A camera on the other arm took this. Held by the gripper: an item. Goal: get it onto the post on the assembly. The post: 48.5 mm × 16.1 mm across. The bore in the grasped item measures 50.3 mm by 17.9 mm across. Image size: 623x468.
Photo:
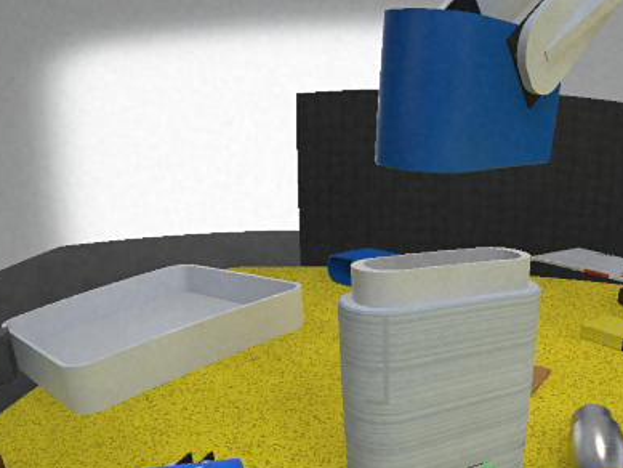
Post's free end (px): (446, 257)
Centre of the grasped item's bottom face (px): (471, 158)
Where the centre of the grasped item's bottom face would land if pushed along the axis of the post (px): (466, 260)
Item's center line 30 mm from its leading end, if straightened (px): (475, 35)
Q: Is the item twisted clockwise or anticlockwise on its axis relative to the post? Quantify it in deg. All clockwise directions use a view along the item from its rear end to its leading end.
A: Anticlockwise, 22 degrees
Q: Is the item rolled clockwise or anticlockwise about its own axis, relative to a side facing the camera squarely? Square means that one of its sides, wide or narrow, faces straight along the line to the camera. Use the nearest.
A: Clockwise
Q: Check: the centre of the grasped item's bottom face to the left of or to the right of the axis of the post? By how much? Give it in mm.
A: Right, 5.1 mm
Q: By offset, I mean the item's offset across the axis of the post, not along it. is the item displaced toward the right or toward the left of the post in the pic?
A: toward the right
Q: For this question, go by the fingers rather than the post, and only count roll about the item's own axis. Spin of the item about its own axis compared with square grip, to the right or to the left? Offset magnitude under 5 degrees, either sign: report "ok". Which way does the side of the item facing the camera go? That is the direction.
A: ok
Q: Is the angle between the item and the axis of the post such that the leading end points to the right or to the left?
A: Left
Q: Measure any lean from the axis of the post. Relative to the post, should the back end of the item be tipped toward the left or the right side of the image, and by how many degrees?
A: Toward the left side, 3 degrees
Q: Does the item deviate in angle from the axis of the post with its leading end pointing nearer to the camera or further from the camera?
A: Further
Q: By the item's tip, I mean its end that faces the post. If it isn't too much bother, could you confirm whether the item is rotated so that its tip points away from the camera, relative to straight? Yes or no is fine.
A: Yes
